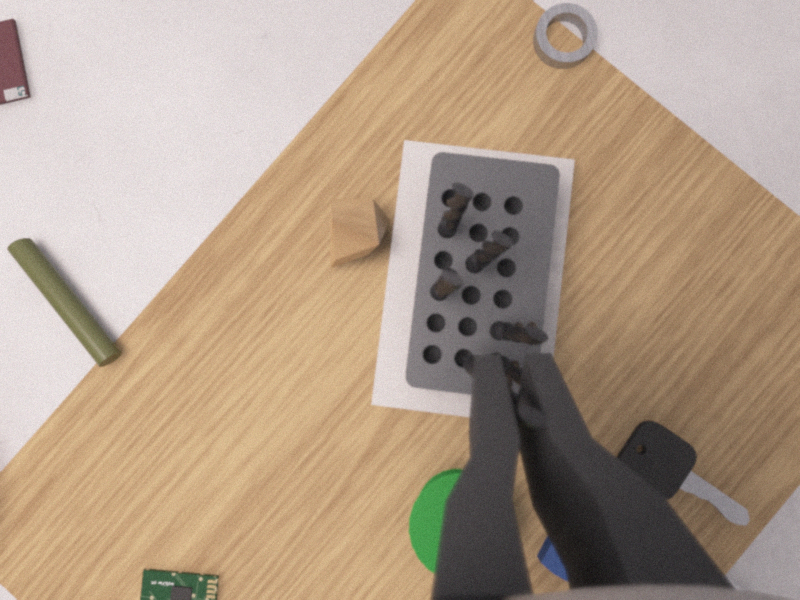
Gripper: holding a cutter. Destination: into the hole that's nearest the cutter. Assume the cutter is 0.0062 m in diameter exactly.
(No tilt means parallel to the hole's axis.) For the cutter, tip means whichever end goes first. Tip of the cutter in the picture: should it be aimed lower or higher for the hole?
lower
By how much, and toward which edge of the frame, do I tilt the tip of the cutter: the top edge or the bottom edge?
3.1° toward the bottom edge
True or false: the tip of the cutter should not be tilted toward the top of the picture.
True
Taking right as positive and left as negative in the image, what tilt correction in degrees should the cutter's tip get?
1.7°
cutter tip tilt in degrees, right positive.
-1.7
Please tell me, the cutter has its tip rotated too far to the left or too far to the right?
Too far to the left.
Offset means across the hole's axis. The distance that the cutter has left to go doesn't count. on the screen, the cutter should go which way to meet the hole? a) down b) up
b
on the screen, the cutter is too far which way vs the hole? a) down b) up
a
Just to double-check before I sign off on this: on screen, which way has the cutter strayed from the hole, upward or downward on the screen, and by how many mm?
Downward, 0.7 mm
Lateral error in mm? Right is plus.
0.9 mm
